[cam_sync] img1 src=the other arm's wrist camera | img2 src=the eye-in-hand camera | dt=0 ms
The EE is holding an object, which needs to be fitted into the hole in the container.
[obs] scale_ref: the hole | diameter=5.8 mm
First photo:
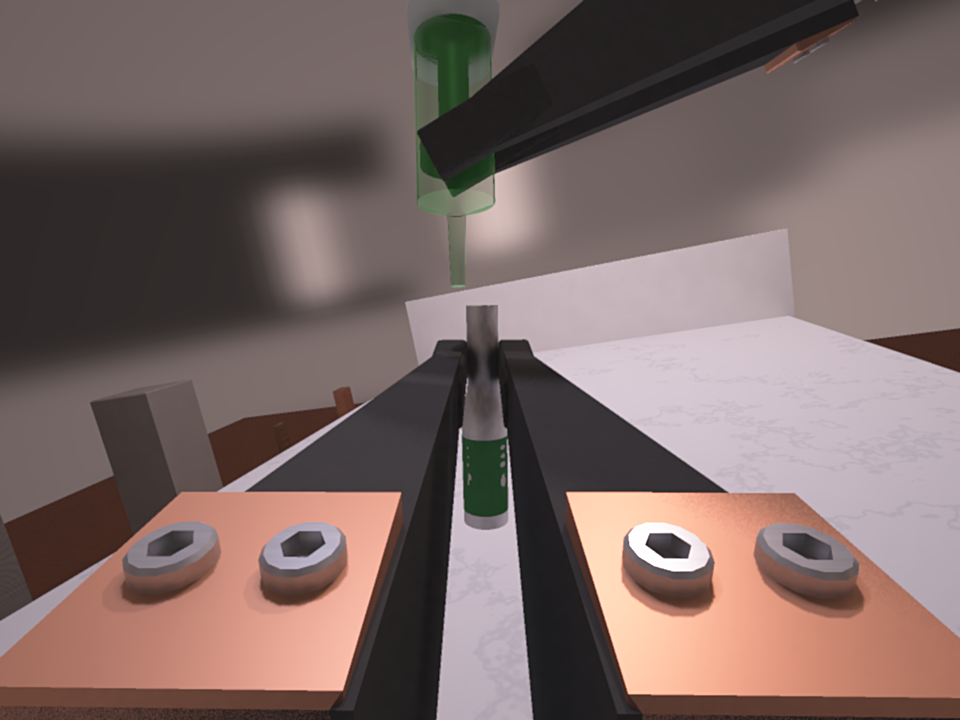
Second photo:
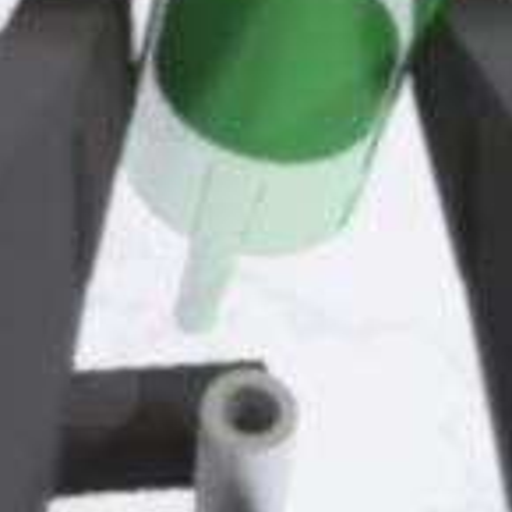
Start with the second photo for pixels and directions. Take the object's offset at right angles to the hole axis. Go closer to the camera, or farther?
Closer.
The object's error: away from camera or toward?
Away from the camera.
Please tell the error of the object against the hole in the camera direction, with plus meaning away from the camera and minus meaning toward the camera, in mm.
+5.9 mm
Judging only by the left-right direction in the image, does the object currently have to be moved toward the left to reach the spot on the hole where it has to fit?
No
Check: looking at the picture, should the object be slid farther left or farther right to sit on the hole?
Farther right
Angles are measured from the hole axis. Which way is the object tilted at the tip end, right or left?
Left
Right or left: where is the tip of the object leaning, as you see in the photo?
left
